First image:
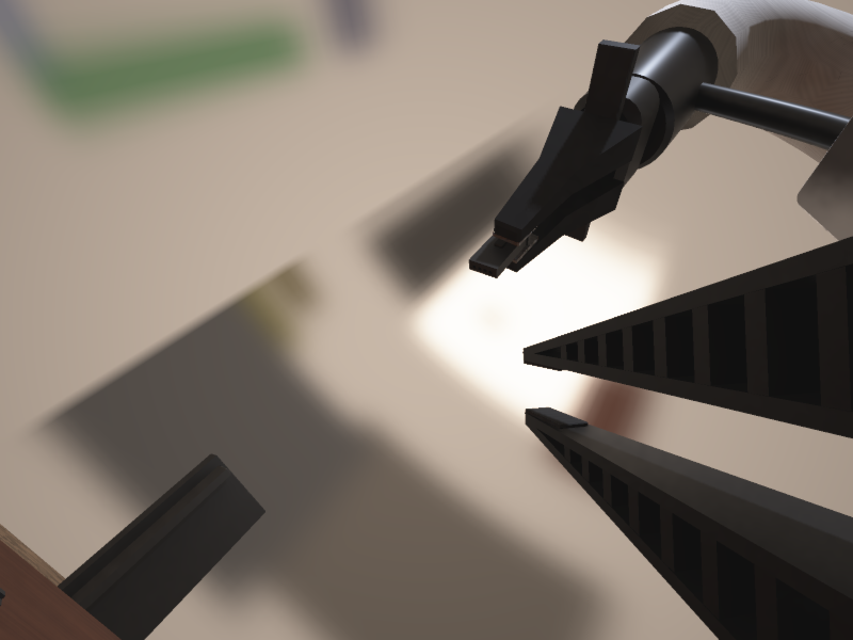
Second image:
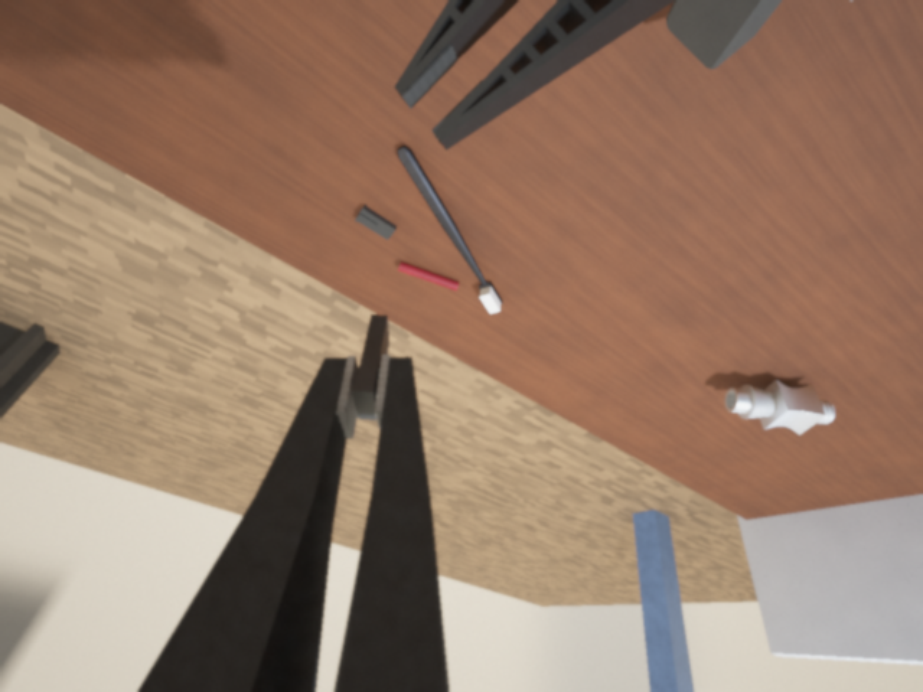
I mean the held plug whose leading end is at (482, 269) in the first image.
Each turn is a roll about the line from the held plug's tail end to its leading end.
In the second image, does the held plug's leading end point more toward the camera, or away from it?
Away
